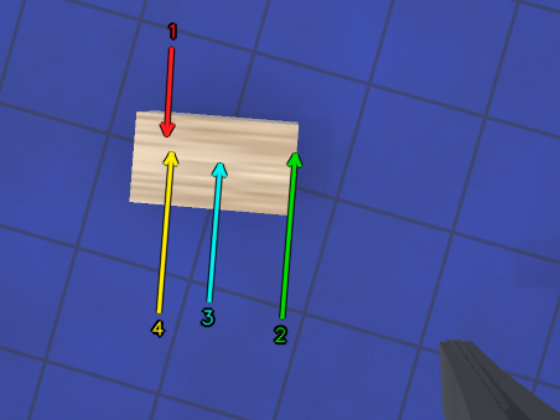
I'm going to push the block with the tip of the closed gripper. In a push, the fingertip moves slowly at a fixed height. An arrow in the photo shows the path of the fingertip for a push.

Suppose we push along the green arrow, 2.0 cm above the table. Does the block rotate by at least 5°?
Yes.
